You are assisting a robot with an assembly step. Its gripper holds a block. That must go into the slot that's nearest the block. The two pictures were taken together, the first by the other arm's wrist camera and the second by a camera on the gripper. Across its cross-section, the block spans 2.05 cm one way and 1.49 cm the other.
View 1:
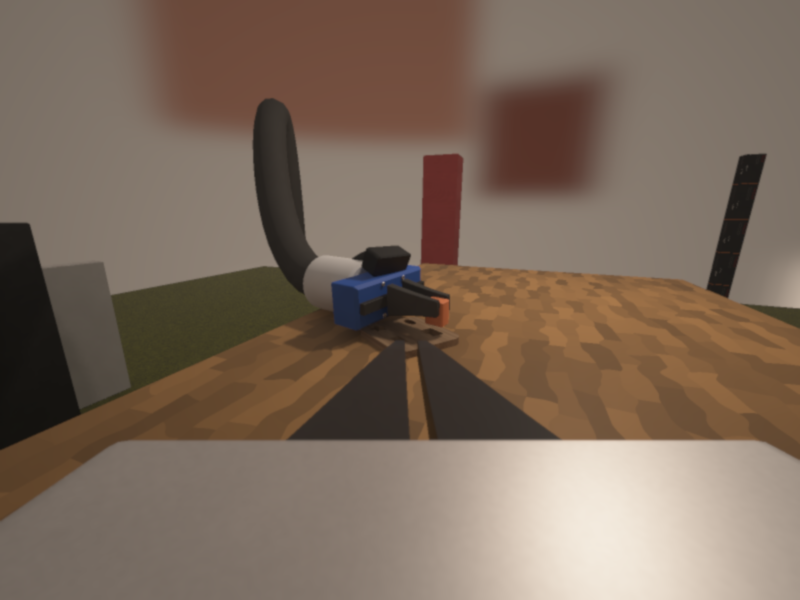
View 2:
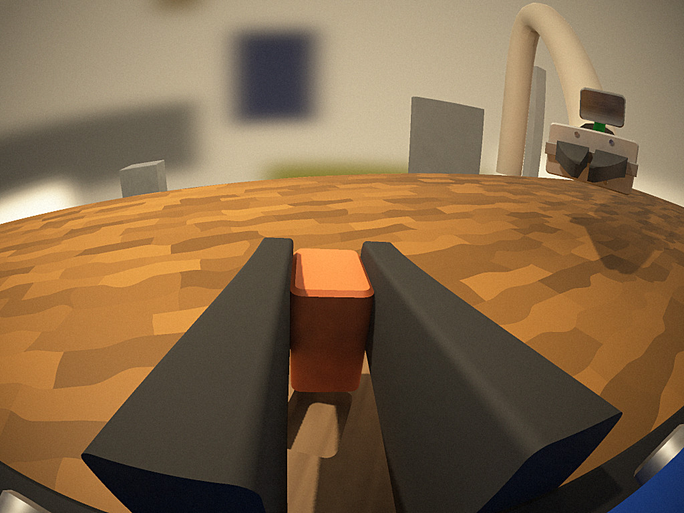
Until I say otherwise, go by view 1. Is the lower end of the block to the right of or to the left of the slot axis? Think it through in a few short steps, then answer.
Lower end at (436, 323), slot at (431, 332)
Gap along the axis ≈ 11.7 mm
Pushed straight in, it lands at (436, 334)
Its miss has a component of 4.9 px to the right
Scale that way ≈ 0.98 px/mm
Offset = 4.9 / 0.98 = 5.0 mm
=> Right
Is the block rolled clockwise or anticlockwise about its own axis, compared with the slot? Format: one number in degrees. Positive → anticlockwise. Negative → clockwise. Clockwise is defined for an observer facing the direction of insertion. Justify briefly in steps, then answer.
Across its lower end, its midline runs from (429, 321) to (444, 325)
Matched to the slot, that would run from (431, 320) to (442, 326)
So it's rolled about 19° anticlockwise
=> +19
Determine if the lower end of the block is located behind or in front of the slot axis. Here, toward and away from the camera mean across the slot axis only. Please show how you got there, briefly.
View 1: lower end at (436, 323), slot at (431, 332)
View 2: lower end at (323, 363), slot at (314, 417)
Let g be the gap along the axis, d the offset away from view 1's camera, and s the offset to the right in view 1
s ≈ 5.0 mm
In view 1 it looks 8.8 mm out along the axis: 0.94 g + 0.34 d = 8.8
In view 2 it looks 2.9 mm across the axis (right is positive): -0.86 d - 0.51 s = 2.9
Solving: g = 11.7 mm, d = -6.3 mm
=> In front
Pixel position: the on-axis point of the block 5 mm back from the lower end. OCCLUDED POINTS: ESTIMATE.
(436, 318)
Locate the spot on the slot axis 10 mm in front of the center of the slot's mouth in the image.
(431, 322)
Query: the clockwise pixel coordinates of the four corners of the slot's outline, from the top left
(419, 330), (431, 327), (444, 333), (432, 336)
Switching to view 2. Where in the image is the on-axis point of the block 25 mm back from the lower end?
(329, 267)
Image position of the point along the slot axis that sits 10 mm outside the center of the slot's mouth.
(312, 391)
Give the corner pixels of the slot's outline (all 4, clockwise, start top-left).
(298, 382), (354, 393), (334, 460), (268, 443)
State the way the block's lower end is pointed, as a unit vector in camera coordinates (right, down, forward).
[-0.08, 0.92, 0.38]
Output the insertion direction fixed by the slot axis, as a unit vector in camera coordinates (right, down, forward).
[-0.01, 0.92, 0.39]
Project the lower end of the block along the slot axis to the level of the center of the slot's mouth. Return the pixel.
(323, 394)
